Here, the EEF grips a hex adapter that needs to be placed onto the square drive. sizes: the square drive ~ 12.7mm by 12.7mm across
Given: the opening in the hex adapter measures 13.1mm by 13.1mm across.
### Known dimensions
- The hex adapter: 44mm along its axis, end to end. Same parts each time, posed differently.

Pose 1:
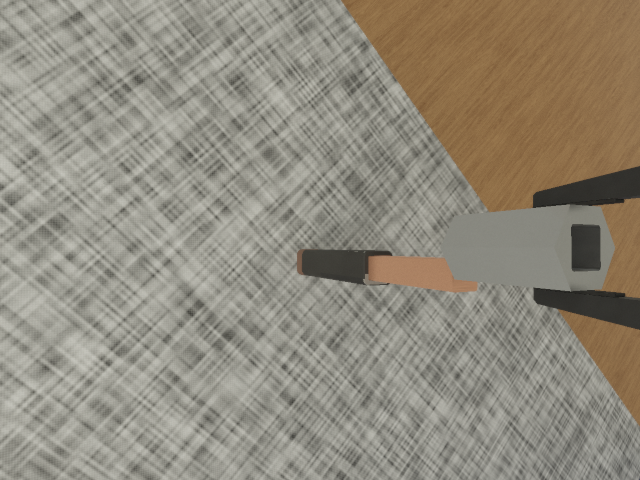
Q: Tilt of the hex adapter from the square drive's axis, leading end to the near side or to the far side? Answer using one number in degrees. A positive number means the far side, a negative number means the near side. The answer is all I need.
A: 0.0

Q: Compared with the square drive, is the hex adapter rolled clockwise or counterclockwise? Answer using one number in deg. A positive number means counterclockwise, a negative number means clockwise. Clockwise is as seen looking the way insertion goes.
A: 0.0

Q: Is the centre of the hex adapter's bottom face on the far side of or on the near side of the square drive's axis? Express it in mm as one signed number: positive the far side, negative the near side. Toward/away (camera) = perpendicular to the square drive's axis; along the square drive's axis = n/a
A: -1

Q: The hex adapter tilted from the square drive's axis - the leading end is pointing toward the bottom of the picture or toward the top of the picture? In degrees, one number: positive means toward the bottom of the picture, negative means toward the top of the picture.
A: 0.0
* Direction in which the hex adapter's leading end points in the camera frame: [-0.42, 0.02, 0.91]

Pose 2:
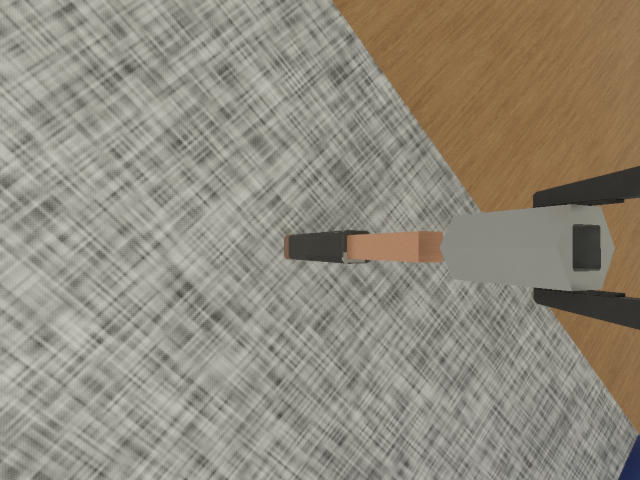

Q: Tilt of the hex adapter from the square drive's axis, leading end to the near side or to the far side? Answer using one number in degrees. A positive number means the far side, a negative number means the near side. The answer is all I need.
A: -1.2

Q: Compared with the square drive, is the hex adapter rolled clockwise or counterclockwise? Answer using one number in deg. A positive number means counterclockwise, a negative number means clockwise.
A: -0.3

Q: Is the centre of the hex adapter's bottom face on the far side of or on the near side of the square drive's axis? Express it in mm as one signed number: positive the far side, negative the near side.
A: 5

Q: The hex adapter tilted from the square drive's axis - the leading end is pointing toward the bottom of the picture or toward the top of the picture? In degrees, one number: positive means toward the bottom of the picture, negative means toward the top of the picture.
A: -0.1
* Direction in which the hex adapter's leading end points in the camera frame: [-0.44, 0.02, 0.90]

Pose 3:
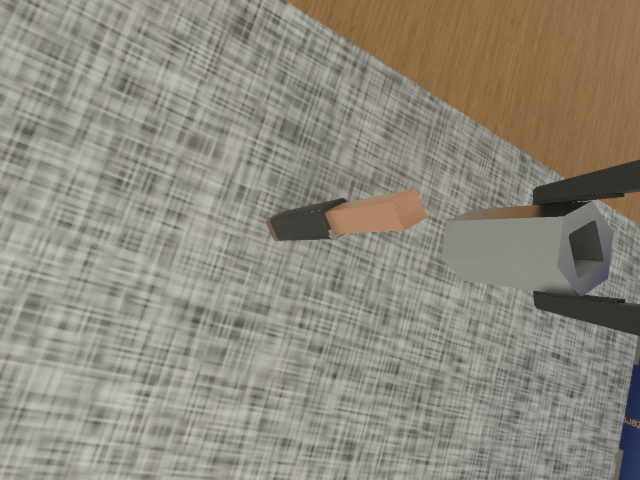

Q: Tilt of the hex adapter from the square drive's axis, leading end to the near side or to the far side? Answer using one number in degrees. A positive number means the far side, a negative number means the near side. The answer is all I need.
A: -0.5

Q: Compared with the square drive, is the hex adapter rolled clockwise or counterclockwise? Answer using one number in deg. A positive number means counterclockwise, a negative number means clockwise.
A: -5.9

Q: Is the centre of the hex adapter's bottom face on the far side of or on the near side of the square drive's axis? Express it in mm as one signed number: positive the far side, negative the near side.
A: 16

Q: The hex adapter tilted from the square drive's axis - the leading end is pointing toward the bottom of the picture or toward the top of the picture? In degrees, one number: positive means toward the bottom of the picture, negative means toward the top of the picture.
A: -1.5
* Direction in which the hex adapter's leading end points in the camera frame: [-0.43, -0.01, 0.90]

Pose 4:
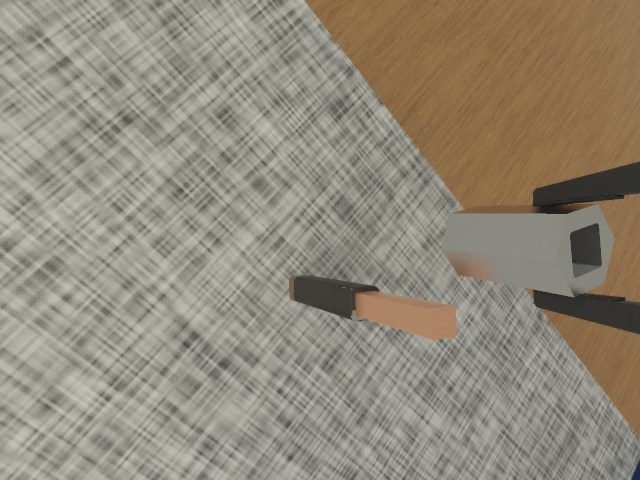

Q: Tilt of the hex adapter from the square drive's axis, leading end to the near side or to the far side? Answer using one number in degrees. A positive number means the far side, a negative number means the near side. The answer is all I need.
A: -0.7

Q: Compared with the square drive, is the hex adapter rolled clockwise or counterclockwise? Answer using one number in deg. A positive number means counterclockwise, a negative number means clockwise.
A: 12.3

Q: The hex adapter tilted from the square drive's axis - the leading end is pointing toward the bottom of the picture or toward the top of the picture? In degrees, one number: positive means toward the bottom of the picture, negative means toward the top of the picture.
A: -4.5
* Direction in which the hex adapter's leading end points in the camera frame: [-0.43, -0.06, 0.90]

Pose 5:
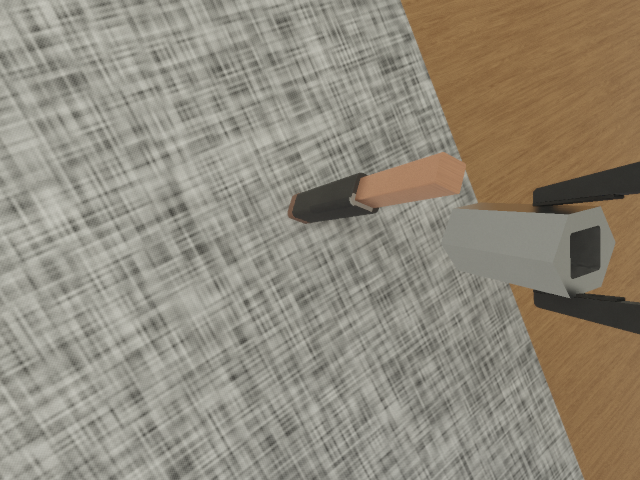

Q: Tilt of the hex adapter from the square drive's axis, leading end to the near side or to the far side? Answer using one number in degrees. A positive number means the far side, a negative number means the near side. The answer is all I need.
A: 1.3

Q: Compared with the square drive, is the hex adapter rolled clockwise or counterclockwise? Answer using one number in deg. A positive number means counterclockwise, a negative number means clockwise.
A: 29.3

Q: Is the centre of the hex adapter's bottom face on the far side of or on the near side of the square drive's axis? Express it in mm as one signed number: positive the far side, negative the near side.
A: 3

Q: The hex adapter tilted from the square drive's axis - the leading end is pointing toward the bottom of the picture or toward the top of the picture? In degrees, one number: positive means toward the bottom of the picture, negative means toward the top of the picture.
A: -7.3
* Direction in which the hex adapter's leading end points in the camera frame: [-0.41, -0.11, 0.91]

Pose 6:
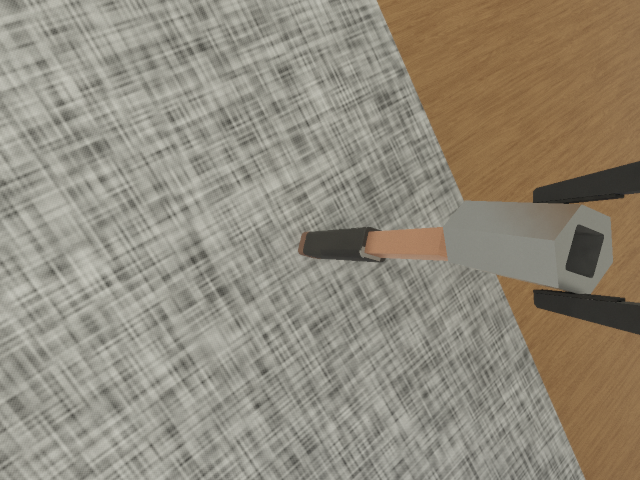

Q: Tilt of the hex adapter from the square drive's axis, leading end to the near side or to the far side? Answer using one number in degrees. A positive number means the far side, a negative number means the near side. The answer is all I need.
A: 1.7

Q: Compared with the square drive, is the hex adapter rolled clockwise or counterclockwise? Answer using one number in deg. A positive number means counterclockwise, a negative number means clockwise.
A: 1.3

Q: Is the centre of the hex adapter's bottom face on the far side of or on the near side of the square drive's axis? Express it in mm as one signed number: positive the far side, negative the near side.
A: -10

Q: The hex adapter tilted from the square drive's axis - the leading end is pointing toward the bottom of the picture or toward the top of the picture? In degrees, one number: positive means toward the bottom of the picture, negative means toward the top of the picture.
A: -7.4
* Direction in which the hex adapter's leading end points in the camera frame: [-0.40, -0.11, 0.91]

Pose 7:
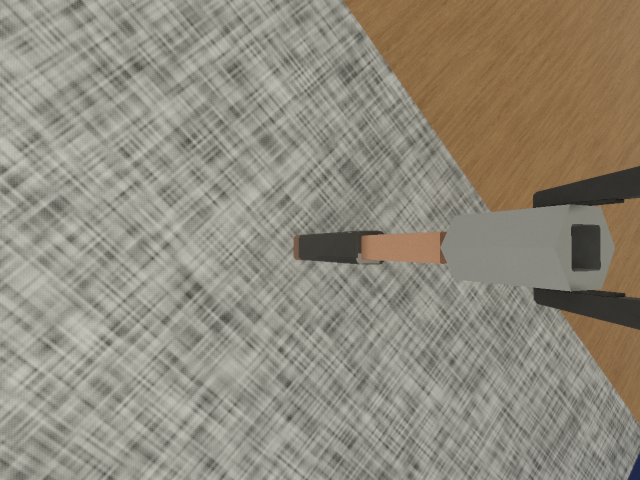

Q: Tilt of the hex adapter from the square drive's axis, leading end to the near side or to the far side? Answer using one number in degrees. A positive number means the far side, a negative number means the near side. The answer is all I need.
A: 0.0

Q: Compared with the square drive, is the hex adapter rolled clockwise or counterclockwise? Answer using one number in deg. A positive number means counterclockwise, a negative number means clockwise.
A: 0.0

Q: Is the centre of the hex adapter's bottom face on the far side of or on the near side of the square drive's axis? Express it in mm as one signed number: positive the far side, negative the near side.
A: 0

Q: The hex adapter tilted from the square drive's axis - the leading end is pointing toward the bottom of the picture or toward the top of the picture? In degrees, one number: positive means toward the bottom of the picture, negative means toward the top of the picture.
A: 0.0
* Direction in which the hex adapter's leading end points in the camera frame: [-0.42, 0.02, 0.91]

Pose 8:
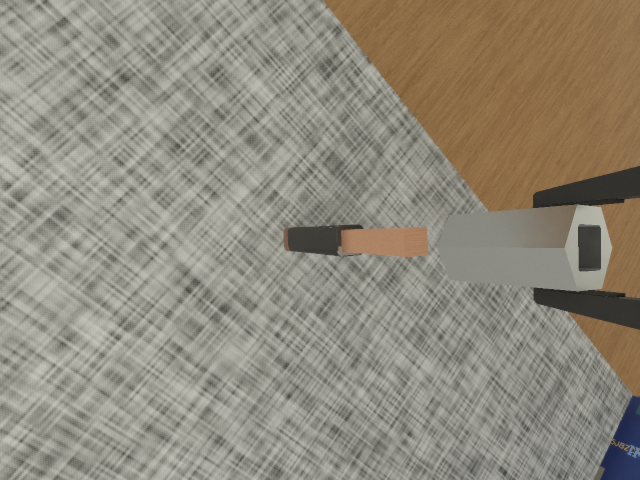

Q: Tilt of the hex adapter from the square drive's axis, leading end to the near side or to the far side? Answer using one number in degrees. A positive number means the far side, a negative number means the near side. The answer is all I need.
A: -7.3

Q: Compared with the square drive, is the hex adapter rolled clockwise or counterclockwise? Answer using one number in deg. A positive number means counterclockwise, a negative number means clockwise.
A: -4.0

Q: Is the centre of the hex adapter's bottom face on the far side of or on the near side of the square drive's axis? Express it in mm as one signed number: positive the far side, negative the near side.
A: -2

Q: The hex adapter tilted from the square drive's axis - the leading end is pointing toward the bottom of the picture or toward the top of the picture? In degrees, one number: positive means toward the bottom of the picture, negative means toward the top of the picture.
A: 1.7
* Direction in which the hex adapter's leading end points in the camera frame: [-0.53, 0.01, 0.85]
